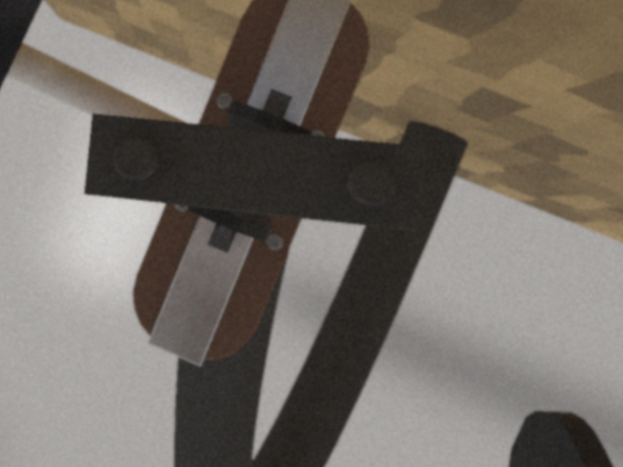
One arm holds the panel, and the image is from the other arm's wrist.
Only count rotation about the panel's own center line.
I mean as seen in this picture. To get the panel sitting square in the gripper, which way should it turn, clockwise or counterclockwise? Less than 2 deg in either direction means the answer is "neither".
Clockwise

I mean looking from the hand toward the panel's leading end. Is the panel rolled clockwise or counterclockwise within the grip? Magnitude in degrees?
16.3 deg clockwise

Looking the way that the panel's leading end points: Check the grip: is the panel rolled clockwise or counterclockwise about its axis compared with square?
Clockwise
